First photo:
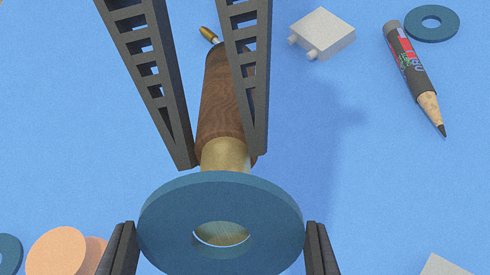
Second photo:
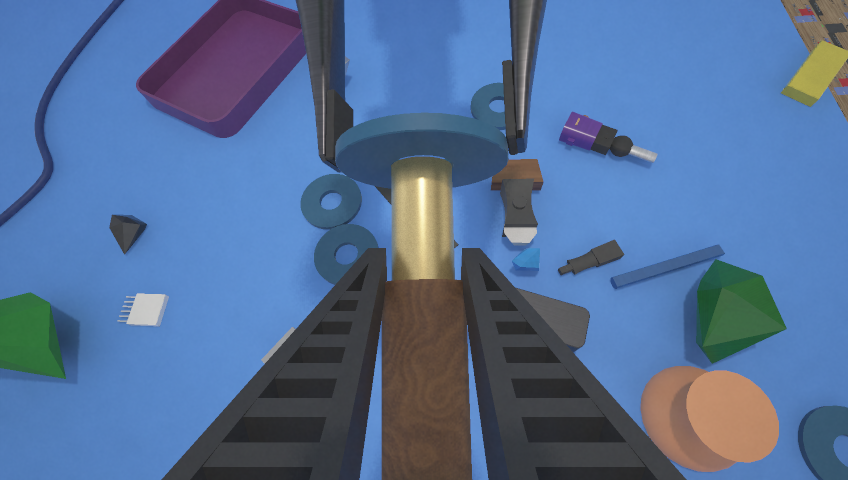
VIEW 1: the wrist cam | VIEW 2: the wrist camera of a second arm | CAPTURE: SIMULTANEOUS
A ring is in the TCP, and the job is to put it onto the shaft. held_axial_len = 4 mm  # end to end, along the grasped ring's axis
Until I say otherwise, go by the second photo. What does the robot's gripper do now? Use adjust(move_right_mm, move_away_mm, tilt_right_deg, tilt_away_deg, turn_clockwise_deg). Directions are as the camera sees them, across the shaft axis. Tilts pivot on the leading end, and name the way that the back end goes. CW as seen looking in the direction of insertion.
adjust(-0.2, 0.1, 0, 0, 0)
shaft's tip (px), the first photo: [222, 228]
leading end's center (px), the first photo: [221, 228]
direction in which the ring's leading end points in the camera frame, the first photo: [0.00, -0.63, 0.77]
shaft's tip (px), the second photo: [421, 167]
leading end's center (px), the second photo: [422, 166]
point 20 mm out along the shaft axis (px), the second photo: [420, 100]
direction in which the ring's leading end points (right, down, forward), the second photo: [0.02, 0.99, -0.16]
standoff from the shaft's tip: 0.2 mm
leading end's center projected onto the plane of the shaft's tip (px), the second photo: [422, 167]
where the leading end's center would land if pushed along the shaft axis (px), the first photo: [221, 228]
